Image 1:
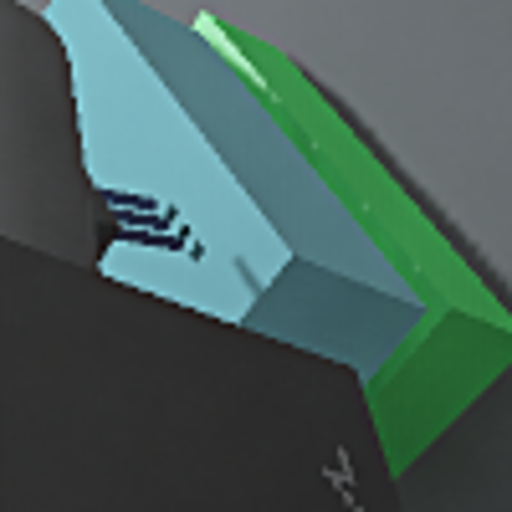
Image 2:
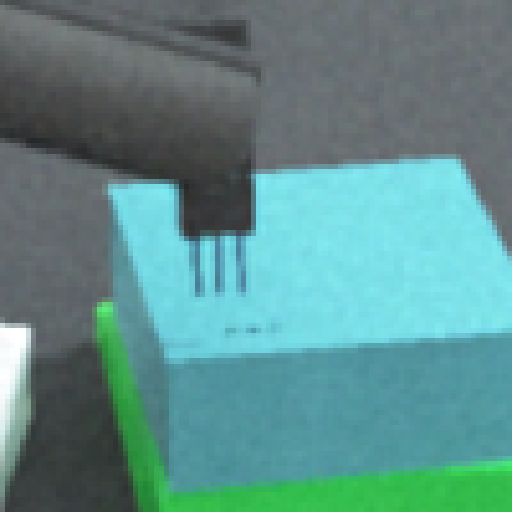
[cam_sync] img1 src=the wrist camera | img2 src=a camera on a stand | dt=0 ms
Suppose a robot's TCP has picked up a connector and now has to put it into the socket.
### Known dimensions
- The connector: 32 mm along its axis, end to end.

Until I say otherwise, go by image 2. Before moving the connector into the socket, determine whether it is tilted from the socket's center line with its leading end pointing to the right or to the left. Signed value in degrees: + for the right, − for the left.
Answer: 1
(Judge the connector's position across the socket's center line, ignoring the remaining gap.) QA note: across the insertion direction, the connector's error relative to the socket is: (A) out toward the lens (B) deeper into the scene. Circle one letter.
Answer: A
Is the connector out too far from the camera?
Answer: No
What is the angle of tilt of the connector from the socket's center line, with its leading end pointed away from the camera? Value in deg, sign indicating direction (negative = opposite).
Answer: -10
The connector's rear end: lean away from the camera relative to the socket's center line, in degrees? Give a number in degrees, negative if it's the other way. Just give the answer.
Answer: 10
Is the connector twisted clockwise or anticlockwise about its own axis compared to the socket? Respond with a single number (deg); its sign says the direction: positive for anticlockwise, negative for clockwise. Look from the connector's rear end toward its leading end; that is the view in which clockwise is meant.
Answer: 0
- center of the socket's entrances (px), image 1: [183, 232]
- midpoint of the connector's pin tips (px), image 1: [167, 224]
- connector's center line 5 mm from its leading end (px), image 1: [115, 214]
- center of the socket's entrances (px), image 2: [252, 329]
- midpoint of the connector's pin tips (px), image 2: [219, 294]
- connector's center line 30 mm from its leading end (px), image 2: [208, 37]
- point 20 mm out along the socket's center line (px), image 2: [250, 170]
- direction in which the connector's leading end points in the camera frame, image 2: [0.06, 0.94, 0.35]
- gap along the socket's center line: 6 mm
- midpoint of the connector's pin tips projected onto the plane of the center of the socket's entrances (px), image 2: [220, 339]
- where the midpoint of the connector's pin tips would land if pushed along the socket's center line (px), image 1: [218, 245]
